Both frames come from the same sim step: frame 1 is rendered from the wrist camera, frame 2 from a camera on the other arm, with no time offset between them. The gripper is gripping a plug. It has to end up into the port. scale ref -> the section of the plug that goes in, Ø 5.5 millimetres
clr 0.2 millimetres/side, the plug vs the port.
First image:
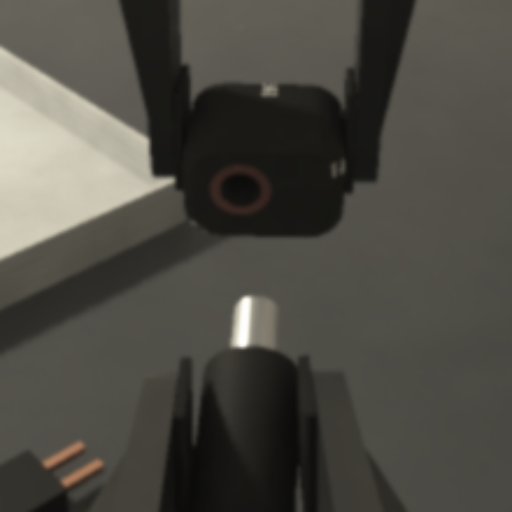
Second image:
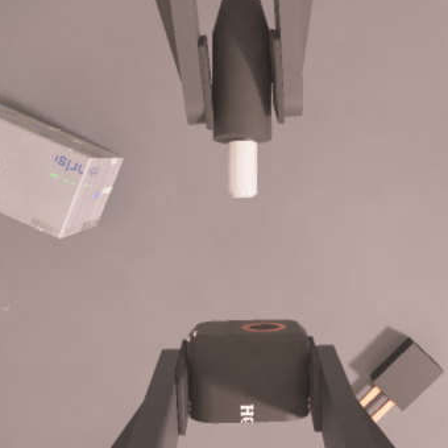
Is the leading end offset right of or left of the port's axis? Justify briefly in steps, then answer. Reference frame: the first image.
Leading end at (257, 306), port at (240, 190)
Gap along the axis ≈ 25.4 mm
Pushed straight in, it lands at (265, 183)
Its miss has a component of 24.0 px right
Scale that way ≈ 7.06 px/mm
Offset = 24.0 / 7.06 = 3.4 mm
Final answer: Right
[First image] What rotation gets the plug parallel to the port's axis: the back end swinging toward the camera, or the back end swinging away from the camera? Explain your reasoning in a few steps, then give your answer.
If it were straight, the plug would be seen about 43° from end-on
It's seen about 48° from end-on
Its back end leans 48 - 43 = 5° away from the camera, so its leading end points toward the camera
Final answer: Toward
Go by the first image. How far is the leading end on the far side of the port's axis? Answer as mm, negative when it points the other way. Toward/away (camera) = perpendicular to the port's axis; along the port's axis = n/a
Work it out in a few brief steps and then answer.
The first image: leading end at (257, 306), port at (240, 190)
The second image: leading end at (242, 196), port at (264, 327)
Let g be the gap along the axis, d the offset away from the first image's camera, and s the offset to the right in the first image
s ≈ 3.4 mm
In the first image it looks 14.1 mm out along the axis: 0.6 g + 0.8 d - 0.01 s = 14.1
In the second image it looks 24.7 mm out along the axis: 0.98 g + 0.19 d + 0.01 s = 24.7
Solving: g = 25.4 mm, d = -1.4 mm
Final answer: -1.4
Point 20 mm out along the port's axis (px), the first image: (232, 284)
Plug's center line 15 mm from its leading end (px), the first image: (249, 405)
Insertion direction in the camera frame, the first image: [0.03, -0.58, 0.81]
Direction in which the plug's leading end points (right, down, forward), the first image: [0.04, -0.65, 0.76]
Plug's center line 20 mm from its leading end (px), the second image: (241, 92)
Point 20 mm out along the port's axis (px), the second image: (261, 224)
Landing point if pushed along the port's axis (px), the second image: (246, 328)
